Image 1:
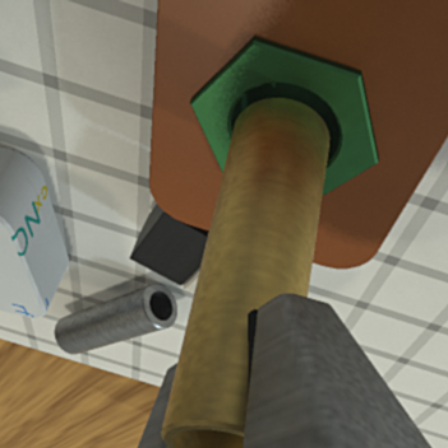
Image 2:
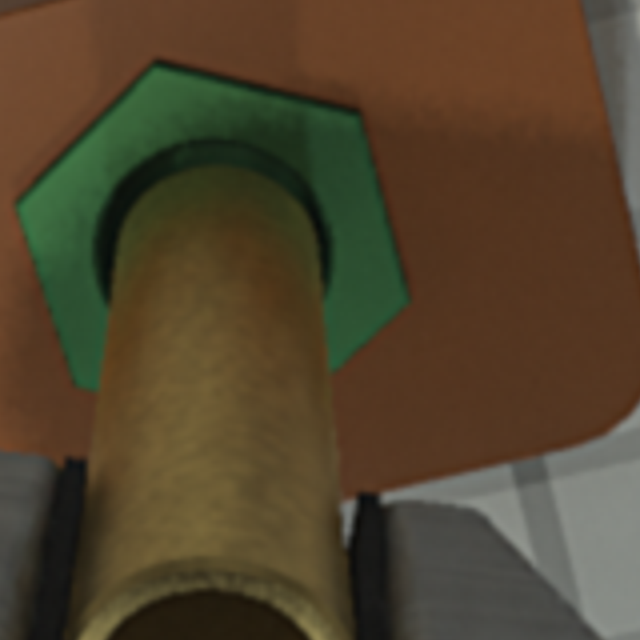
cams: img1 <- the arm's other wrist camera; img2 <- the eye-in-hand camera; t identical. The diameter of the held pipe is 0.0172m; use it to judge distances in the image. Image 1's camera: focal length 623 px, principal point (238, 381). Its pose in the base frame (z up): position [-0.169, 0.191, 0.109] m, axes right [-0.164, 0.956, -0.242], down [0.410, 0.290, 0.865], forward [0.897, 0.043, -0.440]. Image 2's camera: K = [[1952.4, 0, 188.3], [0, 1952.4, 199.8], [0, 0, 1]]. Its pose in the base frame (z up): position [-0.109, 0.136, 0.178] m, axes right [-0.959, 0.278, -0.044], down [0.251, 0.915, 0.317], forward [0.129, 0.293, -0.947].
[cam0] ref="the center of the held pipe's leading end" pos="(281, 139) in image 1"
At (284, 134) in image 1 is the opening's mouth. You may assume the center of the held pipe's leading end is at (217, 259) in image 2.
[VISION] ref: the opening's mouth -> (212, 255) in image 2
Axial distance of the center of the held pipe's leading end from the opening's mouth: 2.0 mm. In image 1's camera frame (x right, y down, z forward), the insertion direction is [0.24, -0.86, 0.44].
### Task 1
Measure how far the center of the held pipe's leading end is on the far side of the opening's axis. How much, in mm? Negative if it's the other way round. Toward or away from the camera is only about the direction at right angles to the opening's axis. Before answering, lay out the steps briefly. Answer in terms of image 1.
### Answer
Image 1: tip at (281, 139), opening at (284, 134)
Image 2: tip at (217, 259), opening at (212, 255)
Let g be the gap along the axis, d the offset away from image 1's camera, and s the offset to the right in image 1
s ≈ -0.3 mm
In image 1 it looks 0.9 mm out along the axis: 0.67 g + 0.74 d = 0.9
In image 2 it looks 0.4 mm across the axis (right is positive): -0.94 d + 0.35 s = 0.4
Solving: g = 1.9 mm, d = -0.5 mm
Answer: -0.5
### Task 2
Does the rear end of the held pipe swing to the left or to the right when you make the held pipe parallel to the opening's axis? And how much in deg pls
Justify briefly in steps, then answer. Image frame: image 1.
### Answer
Tip at (281, 139)
50 mm back along its center line: (233, 388)
If it were straight, that would be at (206, 381)
The difference has a component of 27.9 px to the right
At about 6.99 px/mm, that's 27.9 / 6.99 = 4.0 mm
Its rear end leans asin(4.0 / 50) = 5° that way, so its tip points to the left
Answer: left, 5°
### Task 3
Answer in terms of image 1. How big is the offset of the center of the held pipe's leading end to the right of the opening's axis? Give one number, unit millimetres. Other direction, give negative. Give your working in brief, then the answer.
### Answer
Tip at (281, 139), opening at (284, 134)
Gap along the axis ≈ 2.0 mm
Pushed straight in, it lands at (283, 131)
Its miss has a component of 1.4 px to the left
Scale that way ≈ 5.56 px/mm
Offset = 1.4 / 5.56 = 0.3 mm
Answer: -0.3
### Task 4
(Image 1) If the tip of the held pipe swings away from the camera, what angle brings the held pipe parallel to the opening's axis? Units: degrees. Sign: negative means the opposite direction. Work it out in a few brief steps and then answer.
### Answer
Tip at (281, 139)
50 mm back along its center line: (233, 388)
If it were straight, that would be at (206, 381)
The difference has a component of 0.1 px nearer to the camera
At about 2.99 px/mm, that's 0.1 / 2.99 = 0.0 mm
Its rear end leans asin(0.0 / 50) = 0° that way
Answer: 0
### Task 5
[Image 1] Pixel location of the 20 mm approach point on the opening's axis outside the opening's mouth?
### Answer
(258, 217)
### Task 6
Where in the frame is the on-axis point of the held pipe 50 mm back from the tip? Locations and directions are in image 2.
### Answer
(211, 594)
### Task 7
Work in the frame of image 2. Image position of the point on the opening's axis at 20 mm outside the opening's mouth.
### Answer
(204, 344)
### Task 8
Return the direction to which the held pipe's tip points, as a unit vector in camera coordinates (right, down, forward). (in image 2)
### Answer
[0.02, -0.39, 0.92]
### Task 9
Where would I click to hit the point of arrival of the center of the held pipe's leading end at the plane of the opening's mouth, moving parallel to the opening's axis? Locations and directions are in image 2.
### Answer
(218, 251)
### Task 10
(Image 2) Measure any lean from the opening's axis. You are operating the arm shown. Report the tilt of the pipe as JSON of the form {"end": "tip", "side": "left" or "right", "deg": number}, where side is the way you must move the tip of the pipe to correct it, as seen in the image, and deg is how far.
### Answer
{"end": "tip", "side": "right", "deg": 2}
